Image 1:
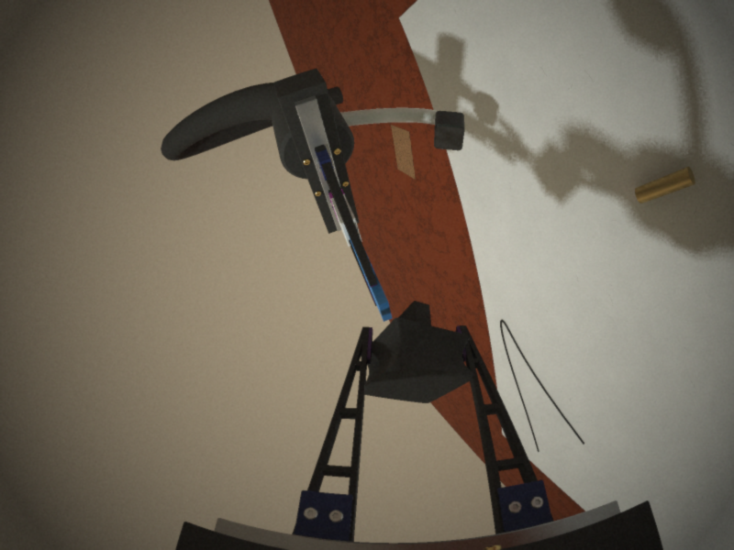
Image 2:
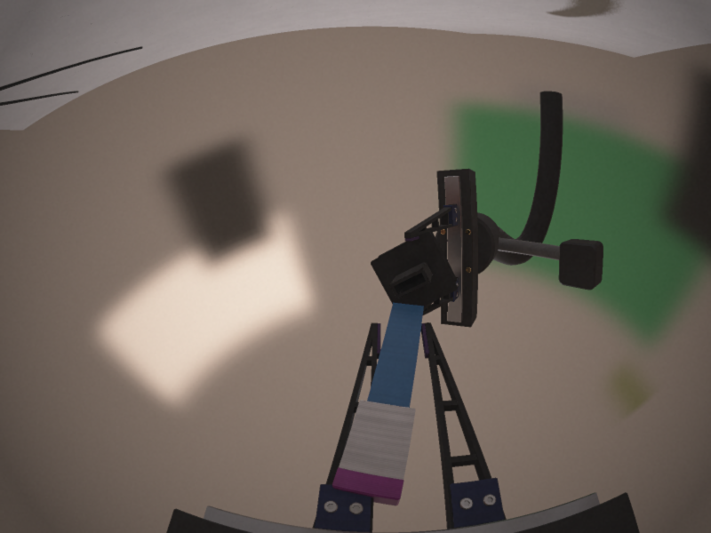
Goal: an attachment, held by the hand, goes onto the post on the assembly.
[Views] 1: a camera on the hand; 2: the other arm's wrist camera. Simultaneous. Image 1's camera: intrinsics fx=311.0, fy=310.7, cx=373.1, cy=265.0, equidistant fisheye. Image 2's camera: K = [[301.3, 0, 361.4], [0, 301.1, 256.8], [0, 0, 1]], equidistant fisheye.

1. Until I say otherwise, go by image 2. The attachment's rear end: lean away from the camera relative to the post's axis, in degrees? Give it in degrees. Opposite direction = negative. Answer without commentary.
20

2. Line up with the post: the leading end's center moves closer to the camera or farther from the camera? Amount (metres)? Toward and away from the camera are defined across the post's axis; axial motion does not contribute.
0.0122 m farther

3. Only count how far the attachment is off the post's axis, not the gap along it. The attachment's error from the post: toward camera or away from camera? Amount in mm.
Toward camera, 12.2 mm.

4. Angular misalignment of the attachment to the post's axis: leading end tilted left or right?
left

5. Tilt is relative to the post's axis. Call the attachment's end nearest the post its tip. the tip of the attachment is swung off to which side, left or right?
left

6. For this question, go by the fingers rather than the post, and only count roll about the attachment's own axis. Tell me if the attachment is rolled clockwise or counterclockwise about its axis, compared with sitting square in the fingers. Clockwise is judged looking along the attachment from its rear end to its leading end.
clockwise

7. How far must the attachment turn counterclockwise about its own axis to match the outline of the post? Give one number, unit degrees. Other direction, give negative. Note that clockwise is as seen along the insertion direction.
34
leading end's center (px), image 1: [411, 313]
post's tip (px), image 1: [385, 312]
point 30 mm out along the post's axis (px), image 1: [406, 360]
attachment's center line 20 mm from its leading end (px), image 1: [413, 347]
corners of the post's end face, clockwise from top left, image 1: [378, 305], [388, 301], [392, 318], [383, 321]
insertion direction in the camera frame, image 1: [-0.31, -0.69, 0.65]
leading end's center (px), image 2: [409, 283]
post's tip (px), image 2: [408, 307]
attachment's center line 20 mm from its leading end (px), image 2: [413, 275]
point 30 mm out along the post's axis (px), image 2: [413, 278]
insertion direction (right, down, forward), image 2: [-0.23, 0.49, -0.84]
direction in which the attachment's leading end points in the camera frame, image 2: [-0.28, 0.17, -0.95]
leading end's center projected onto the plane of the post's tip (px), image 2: [408, 290]
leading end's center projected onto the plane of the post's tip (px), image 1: [407, 304]
